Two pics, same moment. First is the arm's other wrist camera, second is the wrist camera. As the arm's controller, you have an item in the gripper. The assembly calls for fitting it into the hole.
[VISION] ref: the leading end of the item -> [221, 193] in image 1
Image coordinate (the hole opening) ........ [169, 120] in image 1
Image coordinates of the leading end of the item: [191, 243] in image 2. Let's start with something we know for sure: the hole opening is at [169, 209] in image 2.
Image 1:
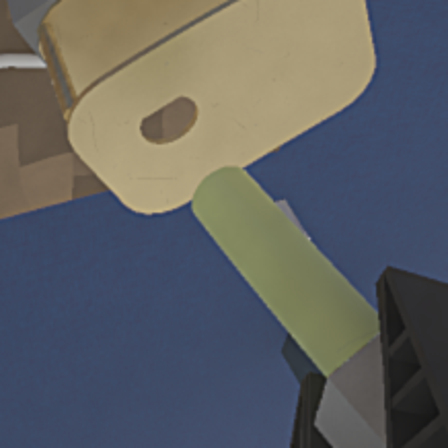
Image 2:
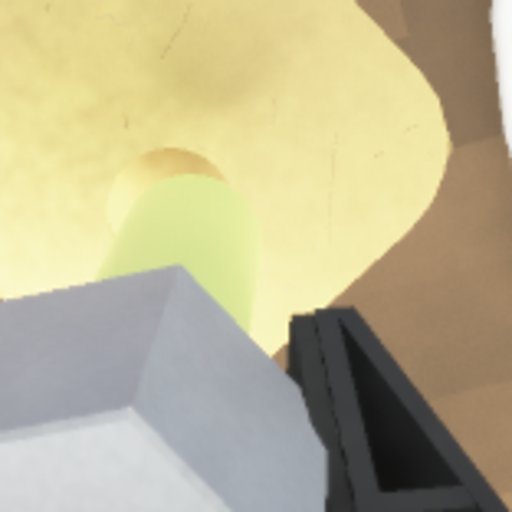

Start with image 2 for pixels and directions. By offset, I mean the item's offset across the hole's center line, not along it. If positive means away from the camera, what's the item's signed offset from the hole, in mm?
-3.5 mm

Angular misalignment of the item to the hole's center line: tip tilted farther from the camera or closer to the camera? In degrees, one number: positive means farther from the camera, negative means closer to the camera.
5

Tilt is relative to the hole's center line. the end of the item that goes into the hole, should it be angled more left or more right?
left

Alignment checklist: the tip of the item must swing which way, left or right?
left

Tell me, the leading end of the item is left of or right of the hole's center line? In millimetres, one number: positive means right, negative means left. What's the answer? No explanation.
1.3

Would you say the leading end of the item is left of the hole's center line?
no
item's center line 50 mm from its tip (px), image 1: [346, 337]
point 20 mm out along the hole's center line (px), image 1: [197, 173]
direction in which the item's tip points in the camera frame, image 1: [-0.63, -0.63, 0.46]
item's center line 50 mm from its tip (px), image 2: [137, 406]
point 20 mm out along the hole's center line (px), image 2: [183, 256]
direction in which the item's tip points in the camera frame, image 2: [0.15, -0.23, 0.96]
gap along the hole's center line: 27.0 mm
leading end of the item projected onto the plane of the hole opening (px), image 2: [172, 181]
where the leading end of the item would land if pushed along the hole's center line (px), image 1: [181, 121]
